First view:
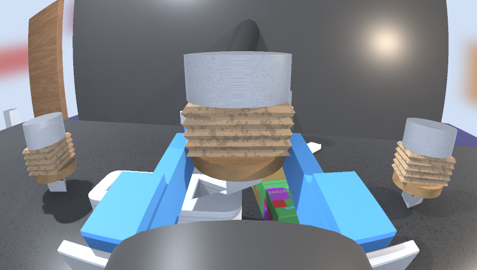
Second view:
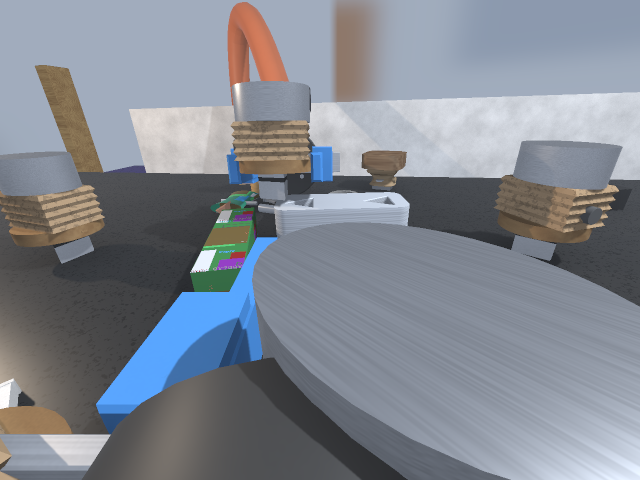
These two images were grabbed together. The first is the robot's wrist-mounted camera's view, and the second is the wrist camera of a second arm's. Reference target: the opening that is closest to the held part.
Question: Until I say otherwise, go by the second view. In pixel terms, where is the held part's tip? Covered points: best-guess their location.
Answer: x=277, y=197
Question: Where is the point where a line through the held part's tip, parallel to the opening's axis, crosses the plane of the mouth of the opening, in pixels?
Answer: x=278, y=203
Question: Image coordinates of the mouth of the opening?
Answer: x=303, y=202
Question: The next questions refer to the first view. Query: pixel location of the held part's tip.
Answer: x=238, y=183
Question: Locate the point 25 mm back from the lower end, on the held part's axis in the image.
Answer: x=238, y=150
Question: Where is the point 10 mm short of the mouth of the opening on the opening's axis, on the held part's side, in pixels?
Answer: x=206, y=175
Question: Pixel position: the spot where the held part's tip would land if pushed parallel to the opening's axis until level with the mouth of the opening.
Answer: x=238, y=188
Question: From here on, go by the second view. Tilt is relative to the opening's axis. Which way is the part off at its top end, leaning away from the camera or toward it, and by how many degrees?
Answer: Away from the camera, 6°
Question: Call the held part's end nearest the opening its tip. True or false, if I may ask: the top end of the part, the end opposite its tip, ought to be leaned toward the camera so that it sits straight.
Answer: True
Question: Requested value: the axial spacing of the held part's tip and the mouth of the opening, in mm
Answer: 4.5 mm
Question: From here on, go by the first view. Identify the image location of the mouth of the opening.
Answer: x=207, y=188
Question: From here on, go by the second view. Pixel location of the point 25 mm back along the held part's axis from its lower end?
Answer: x=275, y=167
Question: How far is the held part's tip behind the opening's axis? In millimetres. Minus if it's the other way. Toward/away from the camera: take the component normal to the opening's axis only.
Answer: +2.6
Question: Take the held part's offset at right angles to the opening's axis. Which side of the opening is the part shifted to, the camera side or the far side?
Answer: The far side, 2.6 mm.
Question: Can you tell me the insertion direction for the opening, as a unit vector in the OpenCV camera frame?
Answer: [0.02, 0.91, 0.41]
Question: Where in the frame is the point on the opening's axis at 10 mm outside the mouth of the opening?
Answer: x=302, y=191
